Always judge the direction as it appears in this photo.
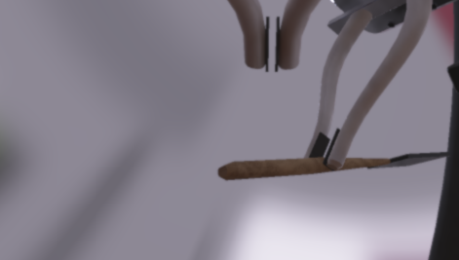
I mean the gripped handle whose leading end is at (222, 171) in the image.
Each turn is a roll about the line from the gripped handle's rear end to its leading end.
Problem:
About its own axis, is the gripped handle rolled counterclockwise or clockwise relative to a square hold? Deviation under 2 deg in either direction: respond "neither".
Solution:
counterclockwise
